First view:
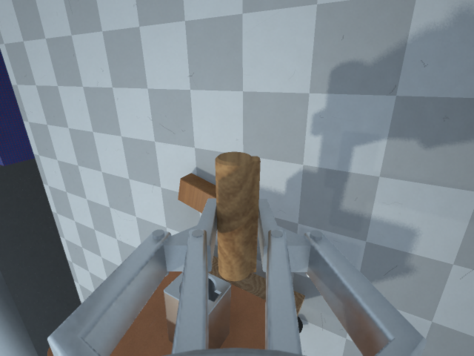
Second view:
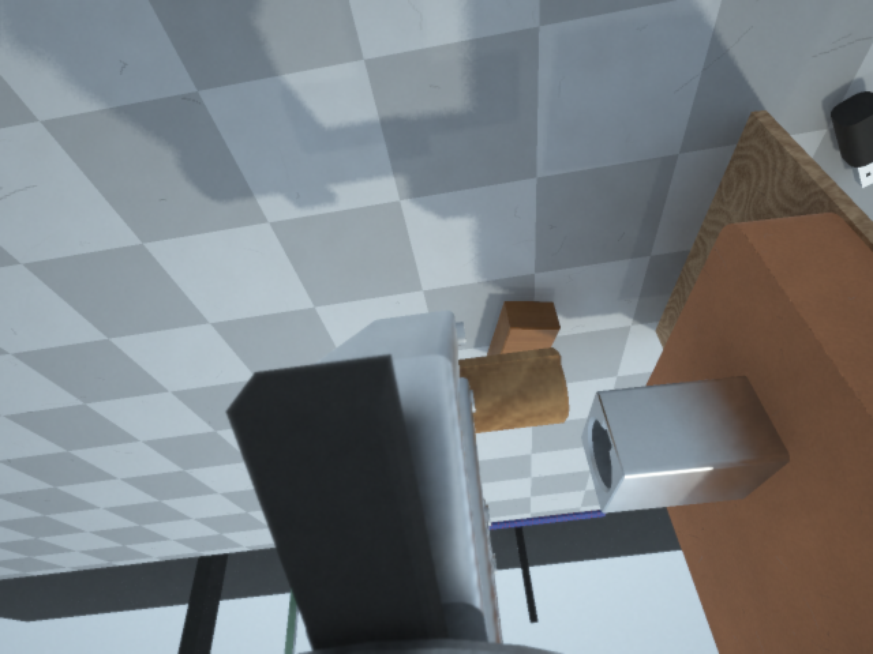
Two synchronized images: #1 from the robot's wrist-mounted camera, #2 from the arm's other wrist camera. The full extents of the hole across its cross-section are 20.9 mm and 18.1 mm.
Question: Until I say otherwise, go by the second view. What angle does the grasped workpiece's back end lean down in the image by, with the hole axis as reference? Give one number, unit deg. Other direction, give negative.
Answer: 1
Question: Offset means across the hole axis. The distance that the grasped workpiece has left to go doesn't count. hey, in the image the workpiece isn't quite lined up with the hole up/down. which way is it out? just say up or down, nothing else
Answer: up
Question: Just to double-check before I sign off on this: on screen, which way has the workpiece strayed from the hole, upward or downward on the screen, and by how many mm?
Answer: Upward, 17.7 mm
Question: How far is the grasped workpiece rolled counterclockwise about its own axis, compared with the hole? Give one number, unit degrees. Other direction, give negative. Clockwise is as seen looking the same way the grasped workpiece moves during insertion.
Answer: 29
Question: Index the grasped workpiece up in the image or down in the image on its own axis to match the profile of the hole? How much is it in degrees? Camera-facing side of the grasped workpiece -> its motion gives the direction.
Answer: Down, 29°
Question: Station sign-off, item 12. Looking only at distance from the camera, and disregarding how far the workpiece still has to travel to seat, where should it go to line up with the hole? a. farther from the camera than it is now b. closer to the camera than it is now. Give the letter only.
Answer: a
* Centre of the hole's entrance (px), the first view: [198, 287]
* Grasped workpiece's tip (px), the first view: [234, 270]
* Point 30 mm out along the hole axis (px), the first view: [196, 241]
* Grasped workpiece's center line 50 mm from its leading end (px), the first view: [234, 185]
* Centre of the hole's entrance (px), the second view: [599, 453]
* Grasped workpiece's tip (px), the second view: [562, 389]
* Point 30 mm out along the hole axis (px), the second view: [488, 465]
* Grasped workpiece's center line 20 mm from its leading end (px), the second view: [486, 398]
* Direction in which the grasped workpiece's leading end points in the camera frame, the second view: [0.99, -0.13, -0.06]
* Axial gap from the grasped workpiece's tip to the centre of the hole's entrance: 8.9 mm
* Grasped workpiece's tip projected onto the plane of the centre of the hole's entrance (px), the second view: [595, 385]
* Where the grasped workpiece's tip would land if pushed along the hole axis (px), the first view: [234, 283]
